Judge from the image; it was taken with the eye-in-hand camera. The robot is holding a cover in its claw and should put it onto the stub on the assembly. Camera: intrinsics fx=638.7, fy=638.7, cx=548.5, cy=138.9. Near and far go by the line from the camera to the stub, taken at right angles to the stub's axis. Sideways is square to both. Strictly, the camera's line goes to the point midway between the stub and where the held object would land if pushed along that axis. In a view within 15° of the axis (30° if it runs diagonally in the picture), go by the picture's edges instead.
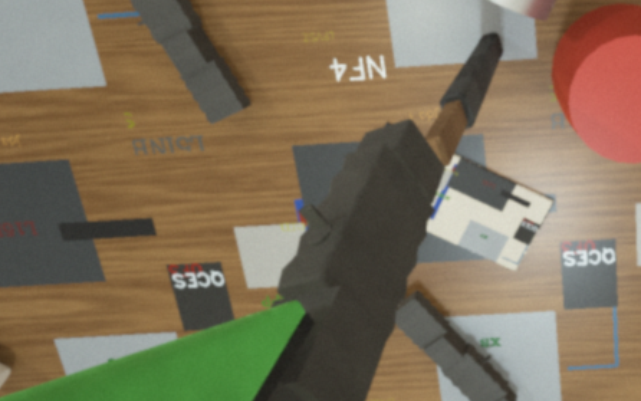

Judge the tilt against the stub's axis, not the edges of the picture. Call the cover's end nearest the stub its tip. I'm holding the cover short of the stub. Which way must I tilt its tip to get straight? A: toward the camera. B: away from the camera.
B
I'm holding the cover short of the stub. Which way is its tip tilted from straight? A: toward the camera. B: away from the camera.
A
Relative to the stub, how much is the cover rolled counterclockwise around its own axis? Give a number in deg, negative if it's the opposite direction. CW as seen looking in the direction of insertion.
7
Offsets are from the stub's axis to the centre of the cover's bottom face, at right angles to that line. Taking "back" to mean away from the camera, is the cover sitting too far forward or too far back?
too far forward
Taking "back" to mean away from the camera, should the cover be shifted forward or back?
back
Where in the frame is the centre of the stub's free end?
(435, 154)
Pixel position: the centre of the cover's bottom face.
(406, 150)
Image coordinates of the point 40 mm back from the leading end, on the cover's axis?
(326, 331)
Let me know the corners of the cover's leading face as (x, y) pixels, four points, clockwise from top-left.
(363, 132), (411, 116), (447, 168), (401, 181)
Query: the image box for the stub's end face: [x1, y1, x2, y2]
[423, 140, 446, 169]
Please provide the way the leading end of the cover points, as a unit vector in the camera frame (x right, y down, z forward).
[0.11, -0.62, 0.78]
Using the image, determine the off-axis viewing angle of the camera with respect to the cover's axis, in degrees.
44 degrees
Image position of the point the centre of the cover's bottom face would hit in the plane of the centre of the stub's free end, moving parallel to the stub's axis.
(414, 138)
